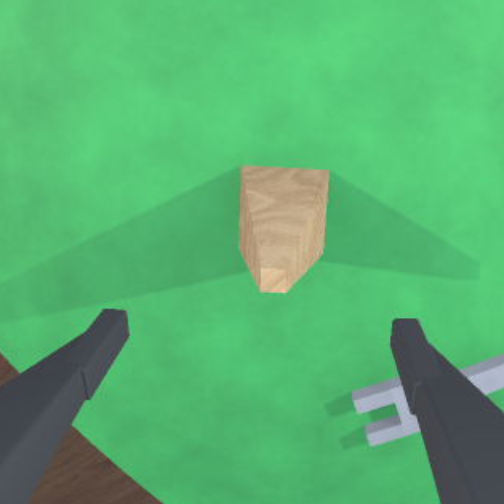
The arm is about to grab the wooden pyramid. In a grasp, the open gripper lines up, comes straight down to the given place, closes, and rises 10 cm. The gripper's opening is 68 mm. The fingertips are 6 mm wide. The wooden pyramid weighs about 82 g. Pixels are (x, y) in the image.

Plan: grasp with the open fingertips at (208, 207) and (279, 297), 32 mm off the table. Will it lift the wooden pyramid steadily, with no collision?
No
